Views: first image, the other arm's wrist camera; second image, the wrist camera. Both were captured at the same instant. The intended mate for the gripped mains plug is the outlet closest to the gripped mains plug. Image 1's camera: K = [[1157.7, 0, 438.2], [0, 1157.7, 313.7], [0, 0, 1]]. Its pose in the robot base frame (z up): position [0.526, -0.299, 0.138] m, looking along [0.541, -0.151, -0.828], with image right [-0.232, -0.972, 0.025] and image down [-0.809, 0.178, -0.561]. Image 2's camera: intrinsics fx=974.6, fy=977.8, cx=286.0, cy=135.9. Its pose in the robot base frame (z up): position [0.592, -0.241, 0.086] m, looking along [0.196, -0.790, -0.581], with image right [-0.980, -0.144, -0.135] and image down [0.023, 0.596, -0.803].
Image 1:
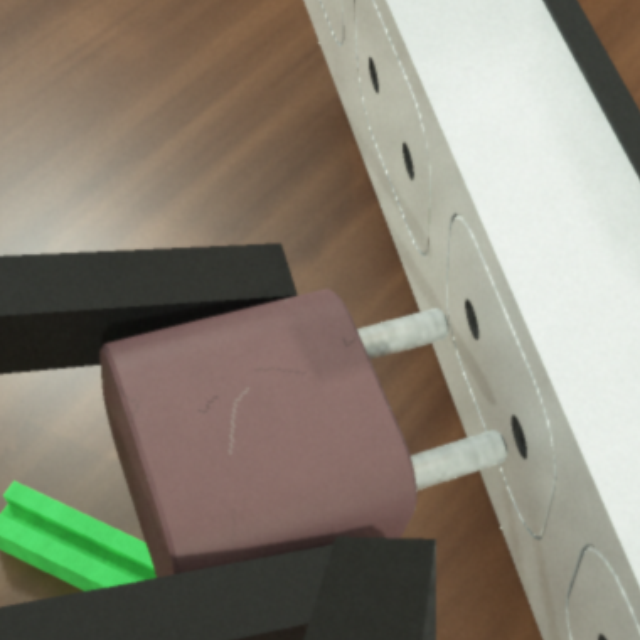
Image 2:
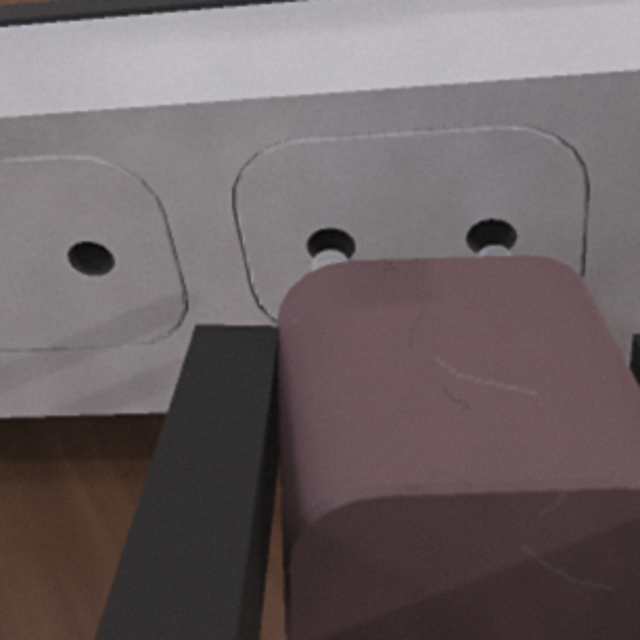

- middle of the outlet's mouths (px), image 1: [494, 376]
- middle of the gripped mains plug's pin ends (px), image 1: [471, 382]
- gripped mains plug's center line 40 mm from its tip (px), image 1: [175, 469]
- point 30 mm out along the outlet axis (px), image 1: [274, 434]
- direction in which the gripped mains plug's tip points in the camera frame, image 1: [0.90, -0.24, 0.37]
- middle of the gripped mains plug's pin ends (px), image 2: [411, 261]
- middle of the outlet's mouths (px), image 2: [410, 242]
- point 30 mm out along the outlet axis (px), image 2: [420, 458]
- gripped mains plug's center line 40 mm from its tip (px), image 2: [480, 544]
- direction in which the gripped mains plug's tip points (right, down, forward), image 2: [-0.02, -0.45, 0.89]
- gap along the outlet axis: 3 mm
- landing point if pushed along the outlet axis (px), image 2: [410, 242]
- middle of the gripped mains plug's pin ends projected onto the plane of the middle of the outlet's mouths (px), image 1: [494, 376]
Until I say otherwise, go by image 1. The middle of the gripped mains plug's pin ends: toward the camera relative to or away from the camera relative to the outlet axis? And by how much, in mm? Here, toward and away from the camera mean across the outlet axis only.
0 mm
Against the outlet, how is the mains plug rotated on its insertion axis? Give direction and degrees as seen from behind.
Clockwise 6°
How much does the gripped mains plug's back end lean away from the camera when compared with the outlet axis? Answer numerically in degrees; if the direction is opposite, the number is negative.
-11
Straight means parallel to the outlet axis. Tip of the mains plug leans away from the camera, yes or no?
Yes
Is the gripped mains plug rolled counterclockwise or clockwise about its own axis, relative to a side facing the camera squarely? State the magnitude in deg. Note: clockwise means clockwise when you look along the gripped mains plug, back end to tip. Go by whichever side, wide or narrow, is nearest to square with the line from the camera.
counterclockwise, 22 deg
